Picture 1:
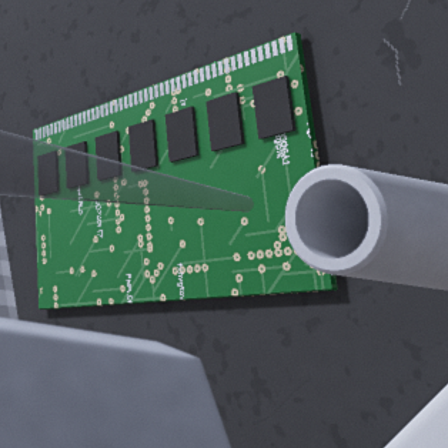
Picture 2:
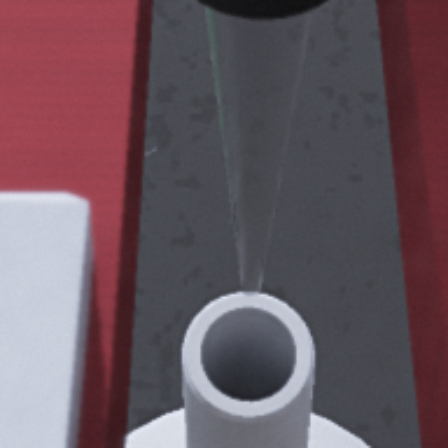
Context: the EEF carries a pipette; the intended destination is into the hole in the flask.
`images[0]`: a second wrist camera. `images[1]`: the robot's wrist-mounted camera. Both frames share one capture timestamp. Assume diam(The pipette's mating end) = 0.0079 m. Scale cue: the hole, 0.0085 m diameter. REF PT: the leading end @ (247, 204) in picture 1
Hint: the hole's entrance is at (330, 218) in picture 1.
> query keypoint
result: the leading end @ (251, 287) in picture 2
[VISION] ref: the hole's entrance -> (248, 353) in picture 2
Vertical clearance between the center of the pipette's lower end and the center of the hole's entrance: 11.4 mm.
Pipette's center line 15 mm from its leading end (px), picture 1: (127, 184)
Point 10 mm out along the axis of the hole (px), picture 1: (256, 206)
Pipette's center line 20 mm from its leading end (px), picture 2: (254, 149)
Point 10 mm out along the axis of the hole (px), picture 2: (249, 296)
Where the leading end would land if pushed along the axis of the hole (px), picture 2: (249, 353)
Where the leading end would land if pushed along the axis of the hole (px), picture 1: (331, 217)
